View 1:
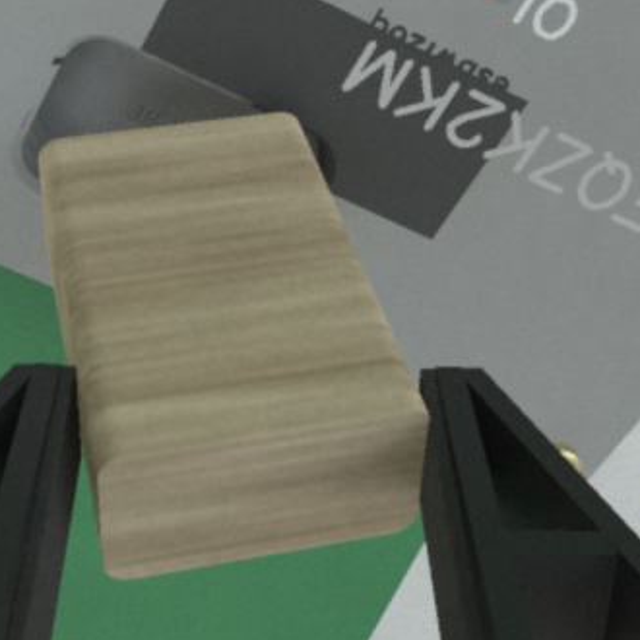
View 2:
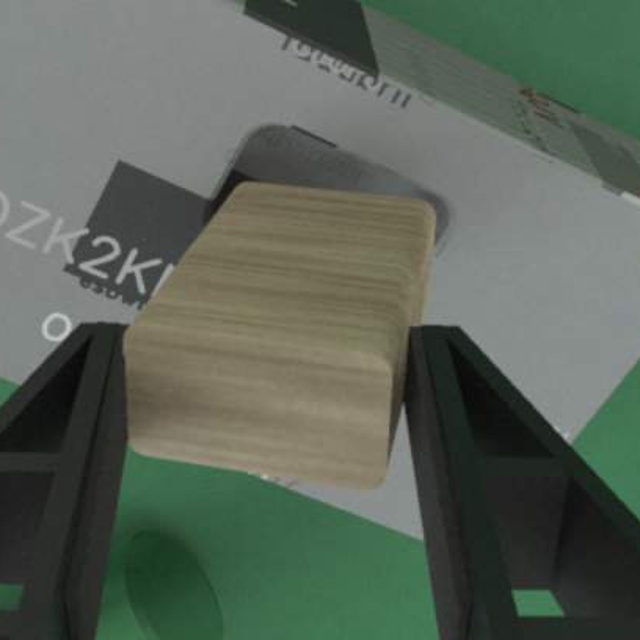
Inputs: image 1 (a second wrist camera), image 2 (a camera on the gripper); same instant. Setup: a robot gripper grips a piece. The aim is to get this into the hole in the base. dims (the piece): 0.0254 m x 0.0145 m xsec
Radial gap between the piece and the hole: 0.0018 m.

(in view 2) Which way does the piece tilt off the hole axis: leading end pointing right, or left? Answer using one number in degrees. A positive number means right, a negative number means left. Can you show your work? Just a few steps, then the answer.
Leading end at (330, 244)
30 mm back along its center line: (276, 358)
If it were straight, that would be at (349, 395)
The difference has a component of 67.9 px left
At about 9.9 px/mm, that's 67.9 / 9.9 = 6.9 mm
Its back end leans asin(6.9 / 30) = 13° that way, so its leading end points right
Answer: 13
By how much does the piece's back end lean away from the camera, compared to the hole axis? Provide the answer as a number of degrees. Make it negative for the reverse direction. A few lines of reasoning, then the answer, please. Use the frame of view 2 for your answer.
Leading end at (330, 244)
30 mm back along its center line: (276, 358)
If it were straight, that would be at (349, 395)
The difference has a component of 37.7 px toward the camera
At about 8.01 px/mm, that's 37.7 / 8.01 = 4.7 mm
Its back end leans asin(4.7 / 30) = 9° that way, so its leading end points away from the camera
Answer: -9
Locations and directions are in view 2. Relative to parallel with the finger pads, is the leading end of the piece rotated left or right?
right
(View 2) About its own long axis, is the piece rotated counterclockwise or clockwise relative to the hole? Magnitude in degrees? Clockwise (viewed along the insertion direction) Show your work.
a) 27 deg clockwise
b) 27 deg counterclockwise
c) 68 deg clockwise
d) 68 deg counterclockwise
Across its leading end, its midline runs from (232, 233) to (433, 255)
Matched to the hole, that would run from (243, 192) to (418, 296)
So it's rolled about 27° counterclockwise
Answer: b
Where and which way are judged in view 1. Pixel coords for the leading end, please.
(171, 185)
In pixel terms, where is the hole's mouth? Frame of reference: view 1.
(173, 162)
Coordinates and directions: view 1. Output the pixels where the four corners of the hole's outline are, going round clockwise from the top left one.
(78, 29), (341, 152), (259, 282), (7, 172)
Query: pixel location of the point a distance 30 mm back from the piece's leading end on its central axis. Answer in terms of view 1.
(239, 407)
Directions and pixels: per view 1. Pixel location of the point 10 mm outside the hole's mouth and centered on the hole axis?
(166, 214)
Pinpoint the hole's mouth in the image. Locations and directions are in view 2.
(330, 220)
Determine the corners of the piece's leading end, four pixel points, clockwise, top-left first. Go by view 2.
(233, 180), (437, 200), (429, 308), (232, 284)
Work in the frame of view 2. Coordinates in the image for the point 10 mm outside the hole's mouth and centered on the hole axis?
(335, 261)
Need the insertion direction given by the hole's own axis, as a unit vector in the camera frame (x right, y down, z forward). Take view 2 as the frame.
[-0.01, -0.46, 0.89]
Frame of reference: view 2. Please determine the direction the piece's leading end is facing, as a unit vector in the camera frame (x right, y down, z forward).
[0.24, -0.33, 0.91]
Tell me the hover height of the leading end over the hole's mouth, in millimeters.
5.3 mm
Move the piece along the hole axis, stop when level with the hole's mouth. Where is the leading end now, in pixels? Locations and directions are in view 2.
(328, 223)
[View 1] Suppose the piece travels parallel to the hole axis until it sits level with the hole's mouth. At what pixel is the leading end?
(175, 158)
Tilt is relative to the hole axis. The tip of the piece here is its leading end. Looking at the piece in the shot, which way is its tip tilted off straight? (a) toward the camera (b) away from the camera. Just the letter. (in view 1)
a
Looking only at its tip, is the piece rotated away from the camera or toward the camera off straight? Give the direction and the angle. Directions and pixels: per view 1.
Toward the camera, 5°
